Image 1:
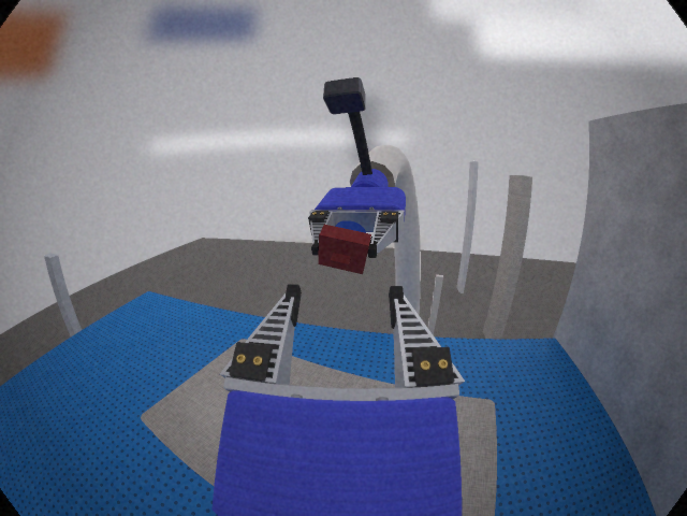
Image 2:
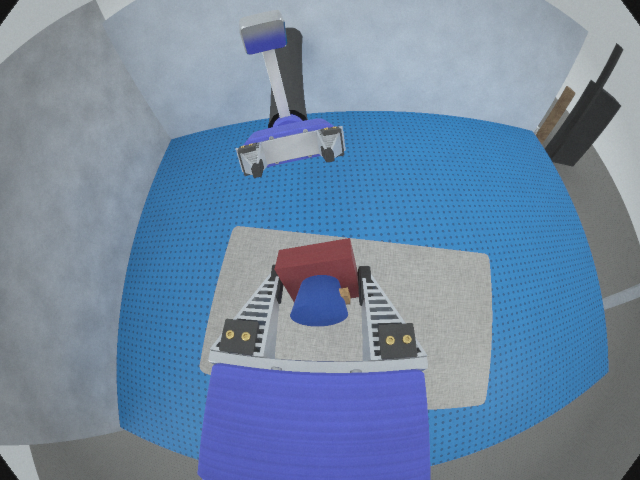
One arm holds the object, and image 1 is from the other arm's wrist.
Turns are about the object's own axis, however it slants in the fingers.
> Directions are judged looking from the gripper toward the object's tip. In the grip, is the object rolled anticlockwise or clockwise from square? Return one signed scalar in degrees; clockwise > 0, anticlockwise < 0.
-14

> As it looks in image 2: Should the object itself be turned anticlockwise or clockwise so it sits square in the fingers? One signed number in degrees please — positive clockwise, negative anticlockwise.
14

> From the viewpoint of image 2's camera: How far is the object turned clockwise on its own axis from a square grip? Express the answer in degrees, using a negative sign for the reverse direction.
-14

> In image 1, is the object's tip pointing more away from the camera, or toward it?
toward
